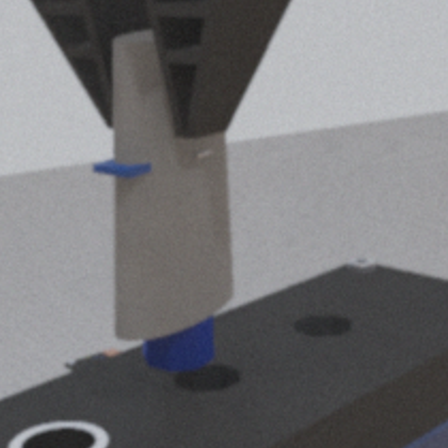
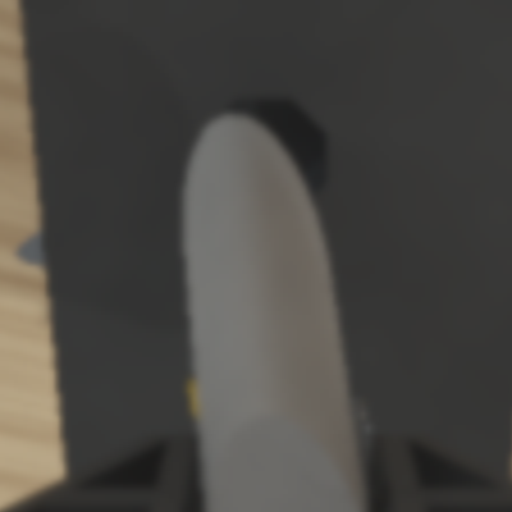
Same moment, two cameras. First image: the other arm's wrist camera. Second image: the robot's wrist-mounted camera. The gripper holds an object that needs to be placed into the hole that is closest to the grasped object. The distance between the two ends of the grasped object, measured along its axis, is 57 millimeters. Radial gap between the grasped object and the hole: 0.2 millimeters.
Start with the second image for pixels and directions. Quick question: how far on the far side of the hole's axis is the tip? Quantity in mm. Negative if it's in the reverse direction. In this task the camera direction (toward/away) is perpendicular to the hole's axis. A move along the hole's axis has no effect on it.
6
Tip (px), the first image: (178, 357)
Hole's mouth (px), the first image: (206, 377)
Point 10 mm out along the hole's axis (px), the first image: (204, 327)
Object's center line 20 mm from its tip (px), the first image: (175, 252)
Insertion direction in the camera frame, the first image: [0.02, 0.94, 0.35]
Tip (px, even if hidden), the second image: (256, 241)
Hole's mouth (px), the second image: (263, 160)
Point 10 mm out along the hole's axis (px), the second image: (264, 197)
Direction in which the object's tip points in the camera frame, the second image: [-0.06, -0.54, 0.84]
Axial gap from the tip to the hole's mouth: 6 mm
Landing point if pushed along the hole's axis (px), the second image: (256, 219)
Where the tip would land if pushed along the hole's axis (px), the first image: (180, 386)
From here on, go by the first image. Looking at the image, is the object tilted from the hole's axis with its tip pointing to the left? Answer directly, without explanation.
Yes
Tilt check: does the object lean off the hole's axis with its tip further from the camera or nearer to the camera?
Further
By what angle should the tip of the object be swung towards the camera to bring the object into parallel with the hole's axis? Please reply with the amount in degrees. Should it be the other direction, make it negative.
2
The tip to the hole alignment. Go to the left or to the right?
Right
